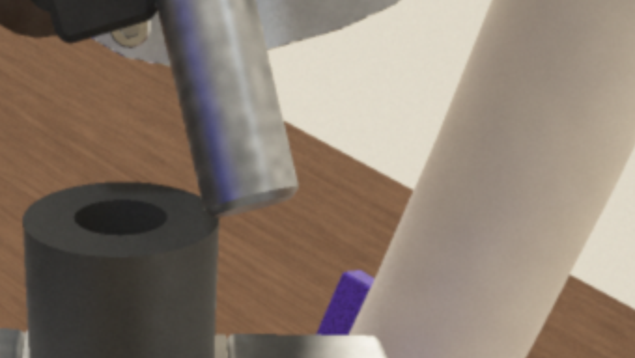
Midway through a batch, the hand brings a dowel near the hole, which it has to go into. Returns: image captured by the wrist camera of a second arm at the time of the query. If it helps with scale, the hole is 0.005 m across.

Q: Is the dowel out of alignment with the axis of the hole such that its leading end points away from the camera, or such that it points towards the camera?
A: towards
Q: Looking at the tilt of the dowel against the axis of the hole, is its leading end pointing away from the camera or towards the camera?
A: towards
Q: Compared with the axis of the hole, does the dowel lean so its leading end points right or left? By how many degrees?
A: 14° right
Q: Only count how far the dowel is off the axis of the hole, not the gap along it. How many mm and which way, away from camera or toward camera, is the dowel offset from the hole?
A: 5.2 mm toward the camera.
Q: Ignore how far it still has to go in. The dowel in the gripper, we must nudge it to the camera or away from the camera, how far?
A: Away from the camera, 5.2 mm.
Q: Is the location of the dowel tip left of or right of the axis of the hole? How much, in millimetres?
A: 6.7 mm right
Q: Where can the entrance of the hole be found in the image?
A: (120, 217)
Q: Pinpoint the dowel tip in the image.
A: (252, 207)
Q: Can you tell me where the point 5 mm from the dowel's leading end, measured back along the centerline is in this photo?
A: (229, 105)
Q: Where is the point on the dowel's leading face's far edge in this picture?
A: (256, 210)
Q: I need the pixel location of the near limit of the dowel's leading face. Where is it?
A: (249, 203)
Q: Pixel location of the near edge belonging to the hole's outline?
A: (118, 235)
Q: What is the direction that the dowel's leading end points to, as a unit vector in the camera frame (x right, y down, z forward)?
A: [0.23, 0.97, 0.06]
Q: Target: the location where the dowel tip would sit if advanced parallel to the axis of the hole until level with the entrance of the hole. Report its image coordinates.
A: (250, 258)
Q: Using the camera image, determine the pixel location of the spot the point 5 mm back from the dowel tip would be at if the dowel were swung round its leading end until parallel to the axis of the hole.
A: (257, 106)
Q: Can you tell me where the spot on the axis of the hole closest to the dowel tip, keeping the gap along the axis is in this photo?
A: (120, 168)
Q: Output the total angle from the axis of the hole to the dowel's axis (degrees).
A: 31
